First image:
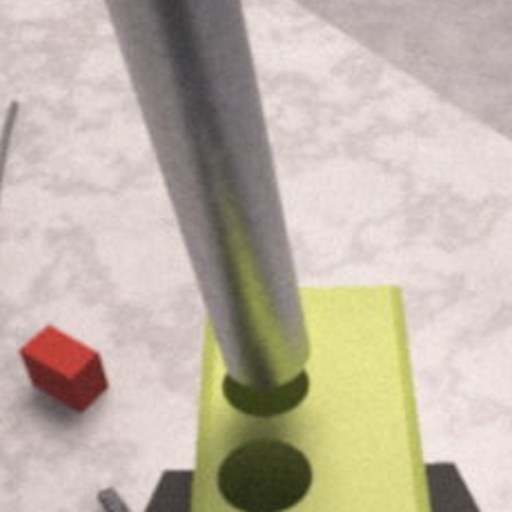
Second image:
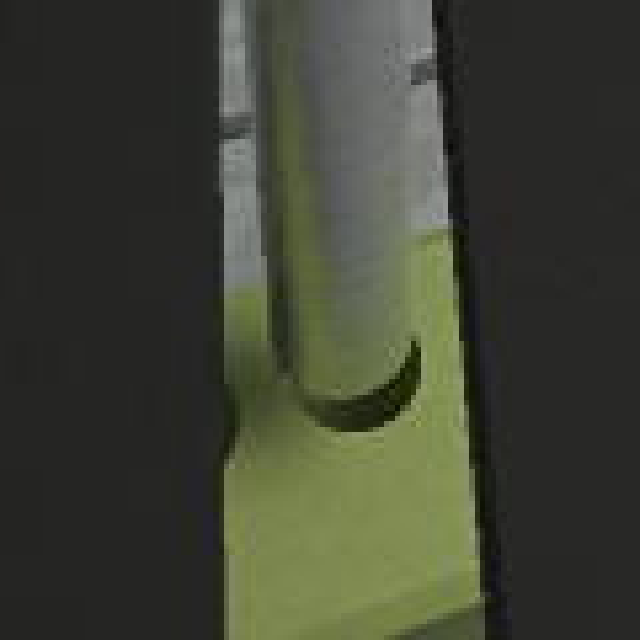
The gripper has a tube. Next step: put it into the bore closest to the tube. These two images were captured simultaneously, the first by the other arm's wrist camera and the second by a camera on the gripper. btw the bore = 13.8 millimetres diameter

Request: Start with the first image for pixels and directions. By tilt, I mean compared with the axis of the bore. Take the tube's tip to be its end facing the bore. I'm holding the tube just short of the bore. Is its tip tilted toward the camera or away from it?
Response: Away from the camera.

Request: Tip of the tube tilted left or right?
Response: Right

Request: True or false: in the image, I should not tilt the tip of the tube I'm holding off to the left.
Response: False

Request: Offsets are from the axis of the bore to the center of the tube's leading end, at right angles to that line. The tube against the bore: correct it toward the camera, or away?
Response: away

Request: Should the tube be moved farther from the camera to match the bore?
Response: Yes

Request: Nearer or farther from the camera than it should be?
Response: nearer
